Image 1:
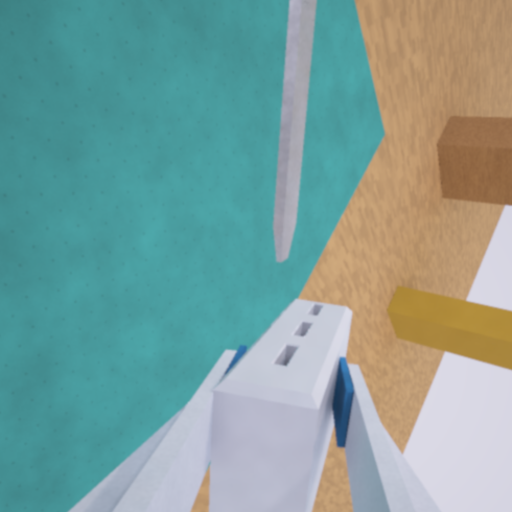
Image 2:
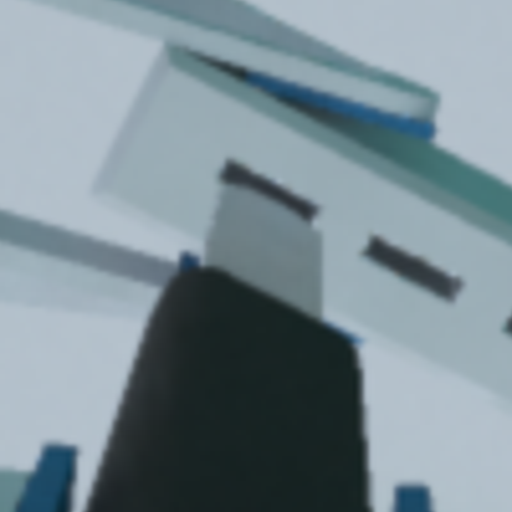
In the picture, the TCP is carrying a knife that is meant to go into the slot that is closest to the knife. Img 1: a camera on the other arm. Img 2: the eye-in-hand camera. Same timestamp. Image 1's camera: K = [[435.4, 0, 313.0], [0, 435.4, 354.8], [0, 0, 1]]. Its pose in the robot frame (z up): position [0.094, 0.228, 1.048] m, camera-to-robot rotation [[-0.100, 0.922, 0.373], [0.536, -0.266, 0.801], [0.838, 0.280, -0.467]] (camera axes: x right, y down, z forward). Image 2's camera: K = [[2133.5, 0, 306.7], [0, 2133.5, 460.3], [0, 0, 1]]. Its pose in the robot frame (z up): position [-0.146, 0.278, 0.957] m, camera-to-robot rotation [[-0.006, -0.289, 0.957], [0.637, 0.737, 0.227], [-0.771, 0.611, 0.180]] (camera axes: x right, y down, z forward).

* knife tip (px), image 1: (282, 259)
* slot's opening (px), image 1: (286, 353)
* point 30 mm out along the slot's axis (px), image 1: (297, 232)
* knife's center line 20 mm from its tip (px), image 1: (290, 166)
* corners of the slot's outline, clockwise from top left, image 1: (286, 343), (298, 345), (286, 365), (273, 363)
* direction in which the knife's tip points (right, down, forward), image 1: [-0.11, 0.92, 0.38]
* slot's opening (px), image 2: (269, 193)
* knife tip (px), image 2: (270, 204)
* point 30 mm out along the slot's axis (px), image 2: (264, 238)
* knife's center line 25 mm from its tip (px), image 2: (265, 245)
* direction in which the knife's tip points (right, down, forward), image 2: [0.01, -0.30, 0.96]
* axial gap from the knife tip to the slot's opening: 23.6 mm
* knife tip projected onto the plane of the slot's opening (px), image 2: (273, 171)
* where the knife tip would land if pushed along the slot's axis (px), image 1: (274, 353)
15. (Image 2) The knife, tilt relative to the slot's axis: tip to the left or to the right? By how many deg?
0.1° right
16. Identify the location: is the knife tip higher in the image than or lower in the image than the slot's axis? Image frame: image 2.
higher
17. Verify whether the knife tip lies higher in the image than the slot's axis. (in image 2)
yes
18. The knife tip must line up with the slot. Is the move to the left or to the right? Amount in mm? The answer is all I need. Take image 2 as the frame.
0.6 mm left
